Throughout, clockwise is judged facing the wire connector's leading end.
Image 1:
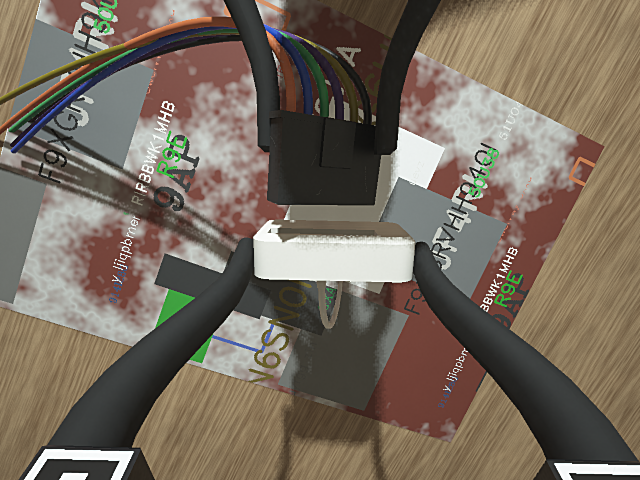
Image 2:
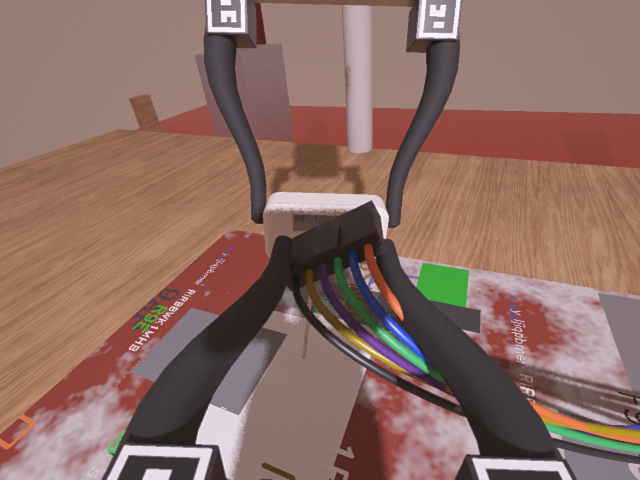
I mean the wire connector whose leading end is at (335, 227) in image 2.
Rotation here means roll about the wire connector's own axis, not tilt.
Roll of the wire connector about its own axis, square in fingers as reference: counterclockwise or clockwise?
clockwise
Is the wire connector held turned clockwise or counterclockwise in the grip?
clockwise
